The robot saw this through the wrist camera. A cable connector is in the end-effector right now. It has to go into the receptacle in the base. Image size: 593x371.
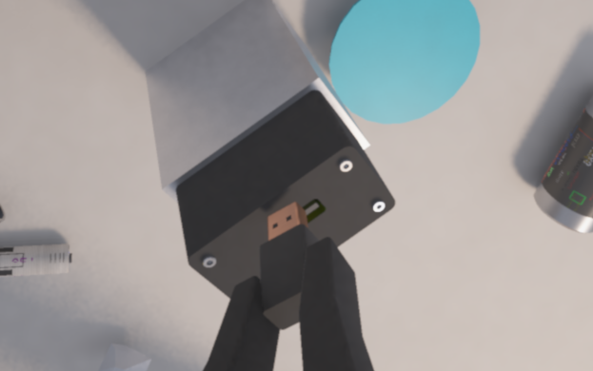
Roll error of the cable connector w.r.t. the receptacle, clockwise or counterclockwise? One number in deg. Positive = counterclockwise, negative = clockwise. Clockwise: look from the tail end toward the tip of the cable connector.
0

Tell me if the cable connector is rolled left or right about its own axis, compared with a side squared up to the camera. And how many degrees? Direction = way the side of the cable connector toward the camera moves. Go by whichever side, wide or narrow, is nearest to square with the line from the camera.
left, 29°

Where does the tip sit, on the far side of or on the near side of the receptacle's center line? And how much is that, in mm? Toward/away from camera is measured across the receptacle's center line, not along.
near side, 6.8 mm

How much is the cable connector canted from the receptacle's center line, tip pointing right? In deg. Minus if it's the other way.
11

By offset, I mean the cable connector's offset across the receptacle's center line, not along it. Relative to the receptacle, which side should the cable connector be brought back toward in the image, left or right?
Right

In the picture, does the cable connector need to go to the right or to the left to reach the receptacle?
It needs to go to the right.
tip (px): (286, 215)
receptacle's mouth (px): (307, 214)
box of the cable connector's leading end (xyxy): [265, 200, 307, 229]
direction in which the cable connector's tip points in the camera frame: [-0.15, -0.55, 0.82]
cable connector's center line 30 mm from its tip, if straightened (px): (313, 285)
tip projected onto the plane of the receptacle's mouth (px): (283, 206)
